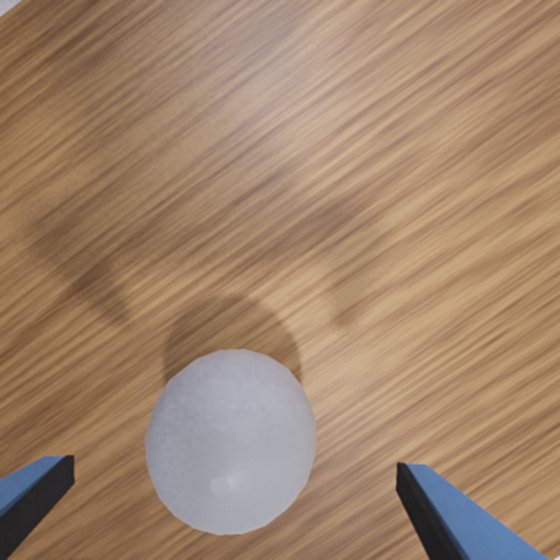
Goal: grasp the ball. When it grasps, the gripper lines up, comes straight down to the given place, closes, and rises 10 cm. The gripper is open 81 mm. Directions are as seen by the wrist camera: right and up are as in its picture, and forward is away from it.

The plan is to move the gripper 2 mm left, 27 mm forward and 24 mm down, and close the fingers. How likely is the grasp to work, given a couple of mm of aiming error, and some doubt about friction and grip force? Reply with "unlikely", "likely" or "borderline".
borderline

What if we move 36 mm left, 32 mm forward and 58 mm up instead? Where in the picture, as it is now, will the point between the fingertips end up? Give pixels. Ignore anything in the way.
[142, 254]

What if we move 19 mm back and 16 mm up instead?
[224, 443]
